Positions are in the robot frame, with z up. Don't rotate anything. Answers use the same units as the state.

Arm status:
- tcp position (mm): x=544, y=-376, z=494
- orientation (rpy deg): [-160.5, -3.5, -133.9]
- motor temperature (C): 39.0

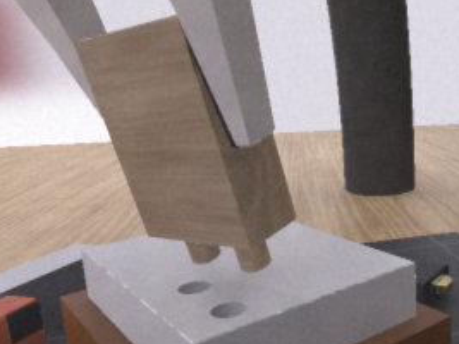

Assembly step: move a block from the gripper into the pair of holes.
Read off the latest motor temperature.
39.0 C

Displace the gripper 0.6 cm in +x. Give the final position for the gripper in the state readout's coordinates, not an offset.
x=550, y=-376, z=494

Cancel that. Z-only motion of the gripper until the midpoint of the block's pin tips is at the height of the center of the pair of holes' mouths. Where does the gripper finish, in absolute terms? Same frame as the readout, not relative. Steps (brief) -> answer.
Now at x=544, y=-376, z=494
Move by x=0, y=0, z=-6
x: 544 + 0 = 544
y: -376 + 0 = -376
z: 494 - 6 = 488
Answer: x=544, y=-376, z=488
